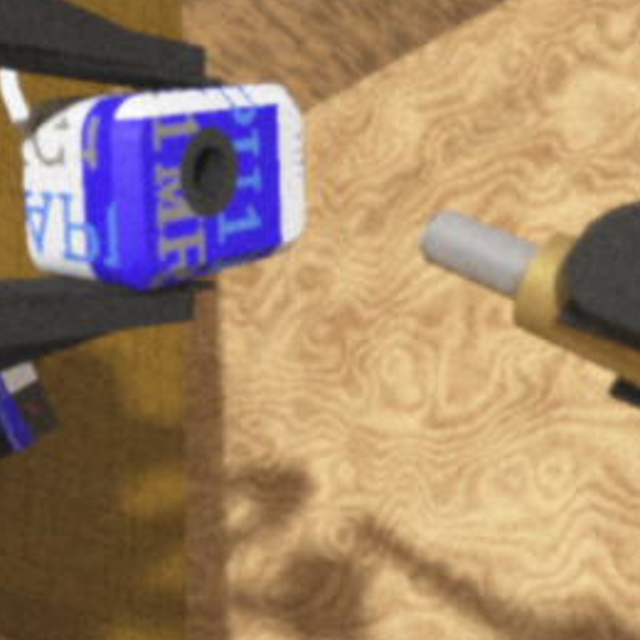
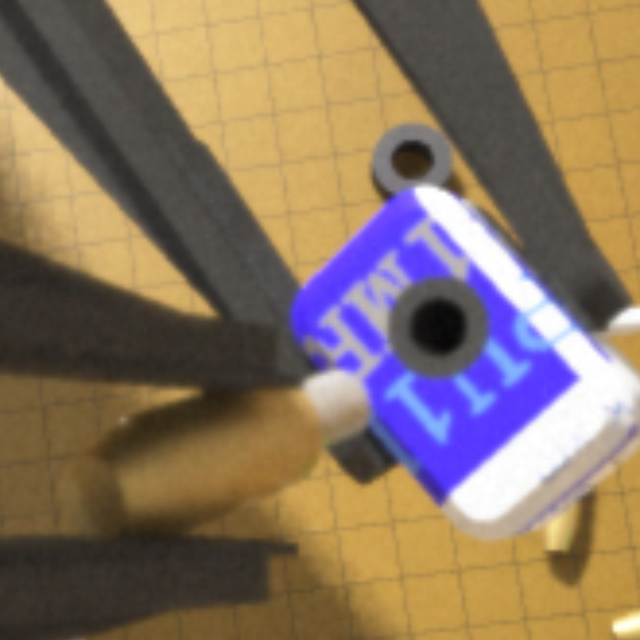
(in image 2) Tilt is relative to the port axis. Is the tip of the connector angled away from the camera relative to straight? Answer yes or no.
no
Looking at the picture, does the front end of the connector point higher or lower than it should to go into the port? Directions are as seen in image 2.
higher
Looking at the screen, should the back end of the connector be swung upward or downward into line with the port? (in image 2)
upward
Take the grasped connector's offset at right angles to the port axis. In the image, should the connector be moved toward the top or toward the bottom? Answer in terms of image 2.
Top
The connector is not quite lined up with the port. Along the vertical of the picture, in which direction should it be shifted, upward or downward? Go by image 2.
Upward
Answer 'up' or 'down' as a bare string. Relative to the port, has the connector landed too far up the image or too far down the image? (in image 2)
down
